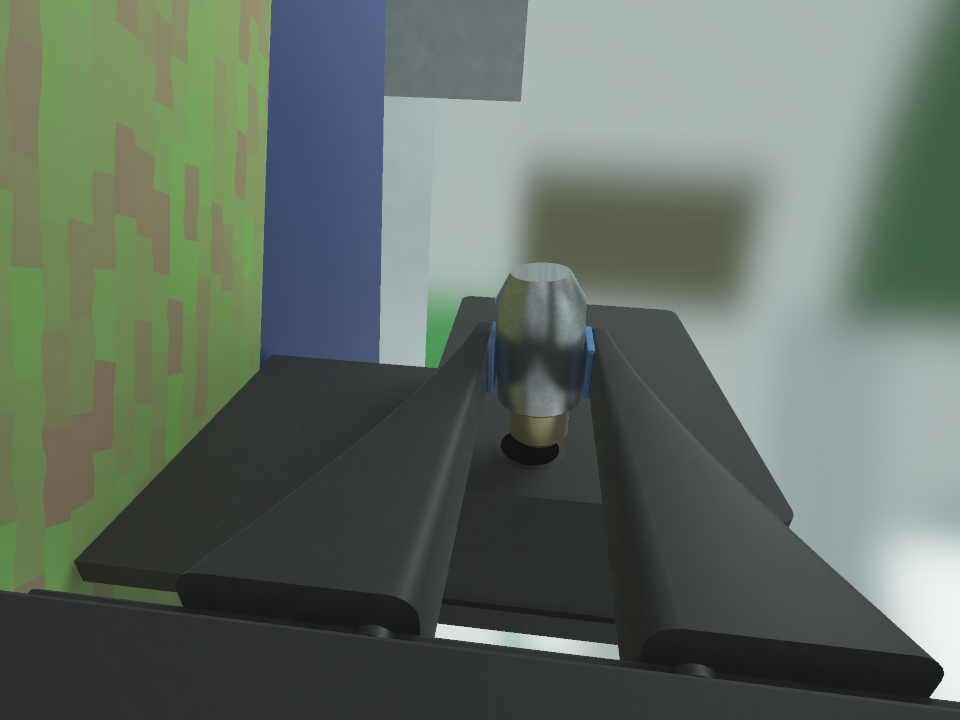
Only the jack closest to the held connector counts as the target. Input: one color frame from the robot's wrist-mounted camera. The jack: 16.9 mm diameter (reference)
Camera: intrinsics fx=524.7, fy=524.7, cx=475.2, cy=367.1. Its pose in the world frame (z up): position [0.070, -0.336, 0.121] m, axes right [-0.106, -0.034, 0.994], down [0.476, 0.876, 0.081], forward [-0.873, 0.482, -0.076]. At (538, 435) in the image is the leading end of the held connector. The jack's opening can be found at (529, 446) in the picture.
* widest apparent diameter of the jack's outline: 59 px
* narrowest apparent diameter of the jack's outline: 35 px
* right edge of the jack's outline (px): (559, 450)
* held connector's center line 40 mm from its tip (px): (540, 304)
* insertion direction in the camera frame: [-0.03, 0.88, 0.48]
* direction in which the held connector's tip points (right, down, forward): [0.04, 0.88, 0.48]
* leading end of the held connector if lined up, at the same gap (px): (530, 435)
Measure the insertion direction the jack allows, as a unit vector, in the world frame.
[0.00, 1.00, 0.00]
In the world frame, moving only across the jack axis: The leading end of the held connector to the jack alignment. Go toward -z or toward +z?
-z
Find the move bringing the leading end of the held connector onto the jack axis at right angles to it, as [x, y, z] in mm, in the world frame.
[0.2, 0.0, -2.1]
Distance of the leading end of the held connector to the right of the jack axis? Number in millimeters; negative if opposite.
2
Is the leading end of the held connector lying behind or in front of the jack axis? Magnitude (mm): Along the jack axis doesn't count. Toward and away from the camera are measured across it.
0 mm
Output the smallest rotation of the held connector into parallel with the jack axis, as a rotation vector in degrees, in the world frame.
[-4, 0, 0]
